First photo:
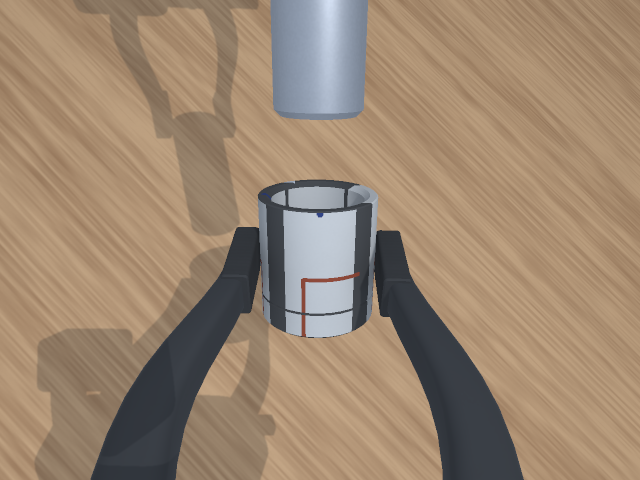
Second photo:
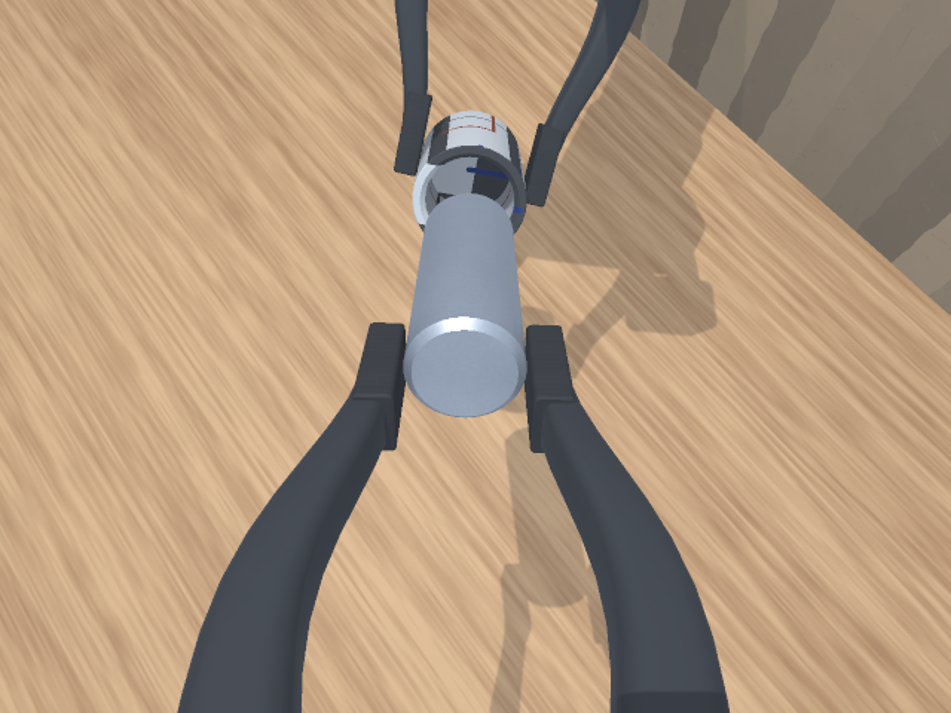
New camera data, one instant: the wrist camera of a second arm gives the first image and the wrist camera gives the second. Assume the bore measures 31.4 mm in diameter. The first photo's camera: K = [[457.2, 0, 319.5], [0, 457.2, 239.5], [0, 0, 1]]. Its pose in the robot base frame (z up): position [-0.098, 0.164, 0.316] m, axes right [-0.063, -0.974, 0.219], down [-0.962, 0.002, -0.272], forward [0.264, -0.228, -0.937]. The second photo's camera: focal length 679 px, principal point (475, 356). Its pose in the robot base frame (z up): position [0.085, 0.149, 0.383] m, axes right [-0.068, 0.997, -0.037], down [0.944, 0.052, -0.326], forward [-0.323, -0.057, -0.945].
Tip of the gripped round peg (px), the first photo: (318, 115)
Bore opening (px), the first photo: (318, 193)
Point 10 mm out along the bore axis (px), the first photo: (318, 163)
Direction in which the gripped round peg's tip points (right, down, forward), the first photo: [-0.01, 0.93, 0.36]
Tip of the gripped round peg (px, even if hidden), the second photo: (468, 233)
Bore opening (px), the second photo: (469, 203)
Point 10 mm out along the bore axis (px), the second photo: (469, 214)
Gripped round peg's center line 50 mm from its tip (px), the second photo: (466, 314)
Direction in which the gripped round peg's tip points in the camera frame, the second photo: [0.00, -0.57, 0.82]
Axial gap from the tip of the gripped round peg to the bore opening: 25.4 mm
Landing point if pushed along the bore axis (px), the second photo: (469, 203)
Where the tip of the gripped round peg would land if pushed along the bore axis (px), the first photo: (318, 193)
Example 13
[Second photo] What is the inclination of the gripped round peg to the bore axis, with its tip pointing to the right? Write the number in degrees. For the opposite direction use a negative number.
0.0
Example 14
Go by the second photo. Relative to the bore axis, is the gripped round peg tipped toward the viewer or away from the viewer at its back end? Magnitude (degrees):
0.0 degrees
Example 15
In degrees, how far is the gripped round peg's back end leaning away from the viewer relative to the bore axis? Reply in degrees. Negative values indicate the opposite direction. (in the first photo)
0.0
